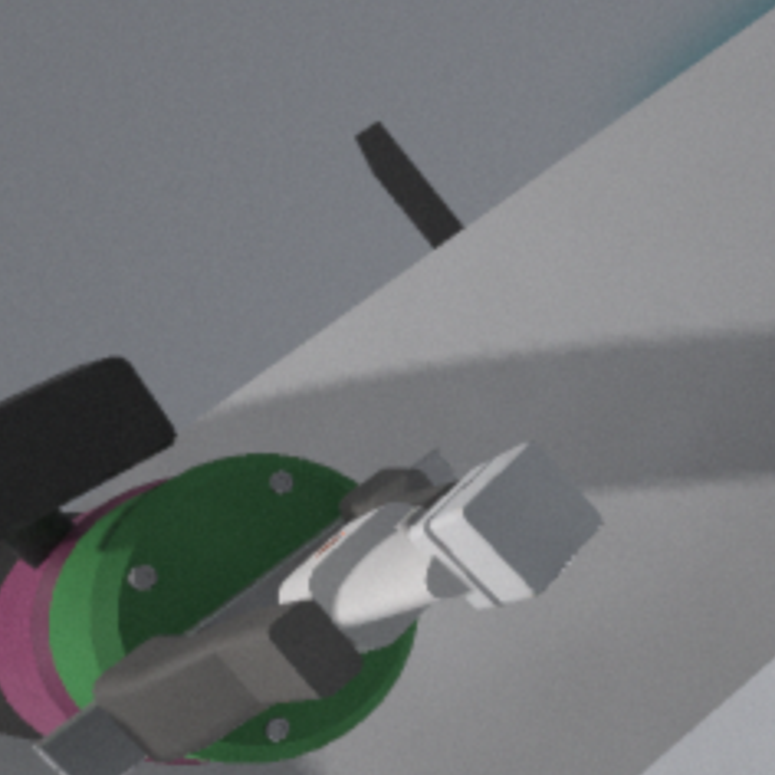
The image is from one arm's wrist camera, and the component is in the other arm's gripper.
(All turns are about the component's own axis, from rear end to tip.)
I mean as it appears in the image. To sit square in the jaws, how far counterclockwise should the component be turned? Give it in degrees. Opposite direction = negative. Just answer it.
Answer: -4.8

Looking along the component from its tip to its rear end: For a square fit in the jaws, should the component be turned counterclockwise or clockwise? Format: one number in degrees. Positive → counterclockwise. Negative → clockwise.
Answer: -4.8

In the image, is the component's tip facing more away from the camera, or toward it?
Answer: toward
